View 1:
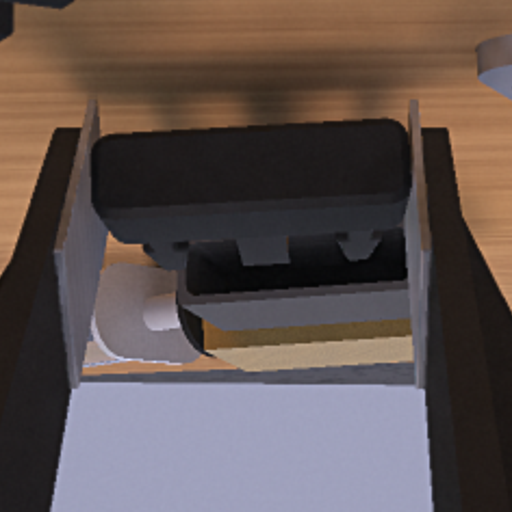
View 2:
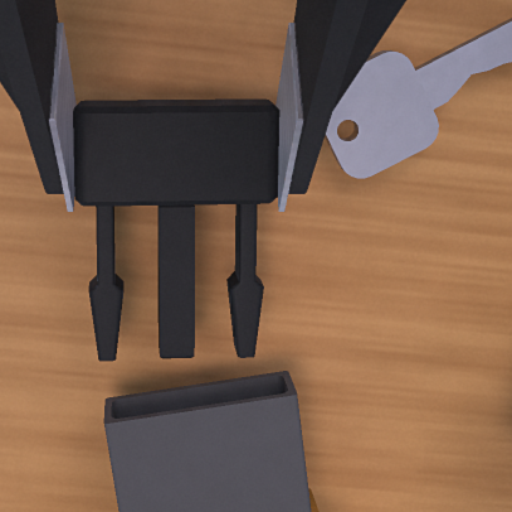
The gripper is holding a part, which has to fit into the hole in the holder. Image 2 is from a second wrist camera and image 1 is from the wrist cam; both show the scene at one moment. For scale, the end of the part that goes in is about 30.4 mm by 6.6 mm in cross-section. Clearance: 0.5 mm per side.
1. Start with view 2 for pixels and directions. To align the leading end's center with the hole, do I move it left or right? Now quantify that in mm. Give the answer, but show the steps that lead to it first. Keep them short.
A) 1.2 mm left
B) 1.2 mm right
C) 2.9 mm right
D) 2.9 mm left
Leading end at (176, 351), hole at (198, 396)
Gap along the axis ≈ 8.2 mm
Pushed straight in, it lands at (182, 394)
Its miss has a component of 16.1 px left
Scale that way ≈ 5.61 px/mm
Offset = 16.1 / 5.61 = 2.9 mm
Answer: C

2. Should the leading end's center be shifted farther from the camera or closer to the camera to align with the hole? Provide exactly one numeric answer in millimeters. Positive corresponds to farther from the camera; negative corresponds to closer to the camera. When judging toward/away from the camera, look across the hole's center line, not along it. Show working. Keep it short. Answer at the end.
View 2: leading end at (176, 351), hole at (198, 396)
View 1: leading end at (265, 240), hole at (296, 261)
Let g be the gap along the axis, d the offset away from view 2's camera, and s the offset to the right in view 2
s ≈ -2.9 mm
In view 2 it looks 8.1 mm out along the axis: 0.9 g + 0.44 d = 8.1
In view 1 it looks -1.1 mm across the axis (right is positive): 0.65 d + 0.76 s = -1.1
Solving: g = 8.2 mm, d = 1.7 mm
Answer: -1.7

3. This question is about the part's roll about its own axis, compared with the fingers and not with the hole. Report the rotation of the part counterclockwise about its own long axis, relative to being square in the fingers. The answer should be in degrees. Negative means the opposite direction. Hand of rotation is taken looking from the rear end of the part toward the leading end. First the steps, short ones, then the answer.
Across its leading end, its midline runs from (98, 353) to (252, 350)
Square in the fingers, that would run from (99, 351) to (253, 351)
So it's rolled about 3° counterclockwise
Answer: +3

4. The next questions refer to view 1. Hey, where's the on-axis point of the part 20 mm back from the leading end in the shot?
(259, 211)

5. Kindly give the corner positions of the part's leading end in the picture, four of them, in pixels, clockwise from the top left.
(162, 222), (366, 210), (369, 259), (163, 271)

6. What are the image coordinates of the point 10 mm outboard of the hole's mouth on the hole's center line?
(285, 249)

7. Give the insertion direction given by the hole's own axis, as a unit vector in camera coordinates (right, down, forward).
[0.14, 0.25, 0.96]

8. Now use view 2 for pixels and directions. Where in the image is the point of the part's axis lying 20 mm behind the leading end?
(176, 243)

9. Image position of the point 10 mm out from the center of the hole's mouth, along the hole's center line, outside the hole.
(191, 343)

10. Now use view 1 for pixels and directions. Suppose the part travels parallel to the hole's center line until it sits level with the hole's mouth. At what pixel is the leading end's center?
(275, 251)

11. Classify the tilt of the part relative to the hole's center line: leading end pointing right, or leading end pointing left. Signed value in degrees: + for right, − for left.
-8

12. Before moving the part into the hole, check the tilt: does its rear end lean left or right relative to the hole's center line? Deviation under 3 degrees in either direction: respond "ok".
right
